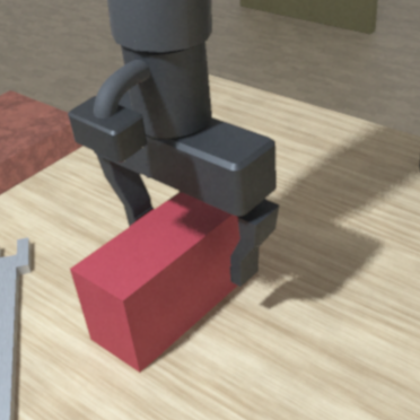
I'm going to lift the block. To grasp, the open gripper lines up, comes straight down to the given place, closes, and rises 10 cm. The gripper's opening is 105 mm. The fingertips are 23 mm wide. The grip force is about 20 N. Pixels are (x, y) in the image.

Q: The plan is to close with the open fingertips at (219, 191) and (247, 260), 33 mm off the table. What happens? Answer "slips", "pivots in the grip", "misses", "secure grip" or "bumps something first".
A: slips
